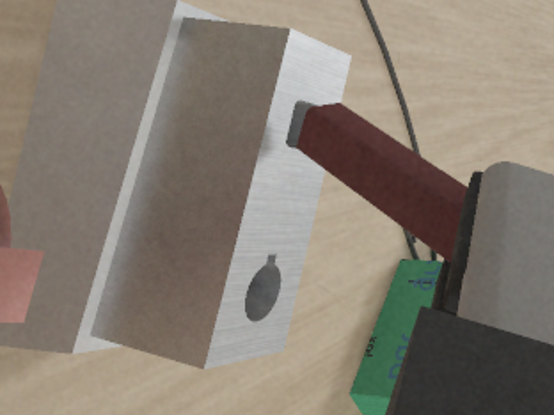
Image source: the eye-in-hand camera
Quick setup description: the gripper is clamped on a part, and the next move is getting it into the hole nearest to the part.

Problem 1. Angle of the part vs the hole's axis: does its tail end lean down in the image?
Yes

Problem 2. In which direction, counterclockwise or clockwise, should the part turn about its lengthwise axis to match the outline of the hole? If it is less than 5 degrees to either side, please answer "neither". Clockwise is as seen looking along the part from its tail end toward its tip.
Clockwise

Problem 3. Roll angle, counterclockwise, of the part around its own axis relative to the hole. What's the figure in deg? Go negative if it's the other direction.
20

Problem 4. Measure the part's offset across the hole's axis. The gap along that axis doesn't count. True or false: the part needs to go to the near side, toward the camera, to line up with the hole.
False

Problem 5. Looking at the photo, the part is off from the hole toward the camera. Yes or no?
Yes

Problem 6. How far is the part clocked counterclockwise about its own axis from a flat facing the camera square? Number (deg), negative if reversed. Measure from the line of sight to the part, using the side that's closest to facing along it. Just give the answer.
32

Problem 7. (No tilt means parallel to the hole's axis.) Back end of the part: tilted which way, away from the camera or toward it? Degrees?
Toward the camera, 9°

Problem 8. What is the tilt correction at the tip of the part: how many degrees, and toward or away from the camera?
9° toward the camera
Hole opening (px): (303, 125)
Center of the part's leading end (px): (319, 126)
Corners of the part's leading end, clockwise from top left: (307, 107), (343, 101), (331, 143), (295, 151)
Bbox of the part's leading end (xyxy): [295, 101, 343, 151]
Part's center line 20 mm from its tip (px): (387, 173)
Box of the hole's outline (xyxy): [284, 98, 321, 151]

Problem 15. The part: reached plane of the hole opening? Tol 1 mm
No
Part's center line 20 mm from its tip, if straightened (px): (407, 139)
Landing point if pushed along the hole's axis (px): (286, 120)
